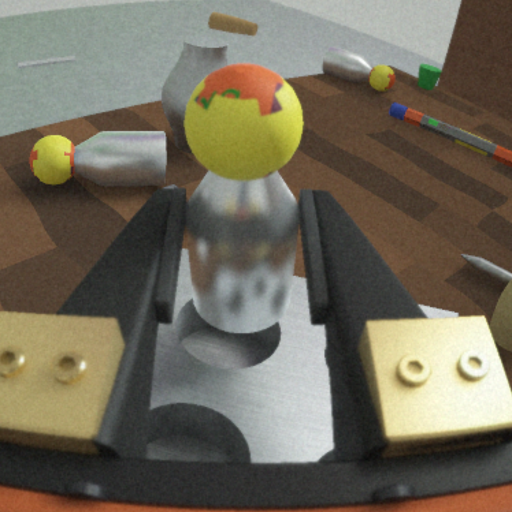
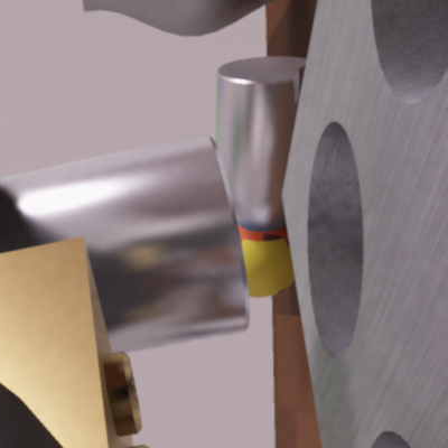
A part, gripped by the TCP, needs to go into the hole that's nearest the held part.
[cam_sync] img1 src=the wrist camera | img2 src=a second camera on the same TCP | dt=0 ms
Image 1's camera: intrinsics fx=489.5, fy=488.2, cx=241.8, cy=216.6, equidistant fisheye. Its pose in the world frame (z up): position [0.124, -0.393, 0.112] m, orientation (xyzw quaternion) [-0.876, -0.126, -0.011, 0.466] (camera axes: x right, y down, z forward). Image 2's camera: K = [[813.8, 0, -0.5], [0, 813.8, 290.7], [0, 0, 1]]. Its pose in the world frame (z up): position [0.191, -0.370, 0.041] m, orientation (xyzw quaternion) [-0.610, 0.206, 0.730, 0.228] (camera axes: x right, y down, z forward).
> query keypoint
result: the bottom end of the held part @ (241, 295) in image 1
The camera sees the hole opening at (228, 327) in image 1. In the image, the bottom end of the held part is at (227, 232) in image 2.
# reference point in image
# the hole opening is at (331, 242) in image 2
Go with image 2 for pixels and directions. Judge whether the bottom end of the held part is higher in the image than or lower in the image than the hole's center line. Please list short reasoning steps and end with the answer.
Leading end at (227, 232), hole at (331, 242)
Gap along the axis ≈ 11.5 mm
Pushed straight in, it lands at (333, 229)
Its miss has a component of 12.9 px toward the top of the picture
Scale that way ≈ 8.87 px/mm
Offset = 12.9 / 8.87 = 1.5 mm
Answer: higher
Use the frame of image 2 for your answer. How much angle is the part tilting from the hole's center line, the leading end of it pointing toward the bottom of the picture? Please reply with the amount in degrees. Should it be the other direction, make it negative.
-10
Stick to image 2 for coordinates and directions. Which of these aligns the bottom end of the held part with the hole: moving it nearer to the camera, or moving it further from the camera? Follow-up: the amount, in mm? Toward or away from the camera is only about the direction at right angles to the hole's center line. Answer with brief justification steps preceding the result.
Image 2: leading end at (227, 232), hole at (331, 242)
Image 1: leading end at (241, 295), hole at (228, 327)
Let g be the gap along the axis, d the offset away from image 2's camera, and s the offset downward in image 2
s ≈ -1.5 mm
In image 2 it looks 11.1 mm out along the axis: 0.98 g + 0.21 d = 11.1
In image 1 it looks 1.7 mm across the axis (right is positive): -0.7 d - 0.71 s = 1.7
Solving: g = 11.5 mm, d = -0.9 mm
Answer: further, 0.9 mm
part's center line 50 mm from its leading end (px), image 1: (243, 106)
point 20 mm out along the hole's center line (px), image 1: (239, 268)
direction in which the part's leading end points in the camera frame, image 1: [-0.01, 0.76, 0.66]
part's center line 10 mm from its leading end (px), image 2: (140, 249)
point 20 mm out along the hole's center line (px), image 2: (152, 247)
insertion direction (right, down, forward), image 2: [0.99, -0.02, -0.17]
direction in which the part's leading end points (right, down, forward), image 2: [0.97, -0.19, -0.17]
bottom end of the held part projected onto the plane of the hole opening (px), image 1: (235, 327)
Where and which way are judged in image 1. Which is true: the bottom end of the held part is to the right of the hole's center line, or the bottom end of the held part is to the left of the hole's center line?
right
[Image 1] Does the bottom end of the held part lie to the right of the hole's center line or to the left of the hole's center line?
right
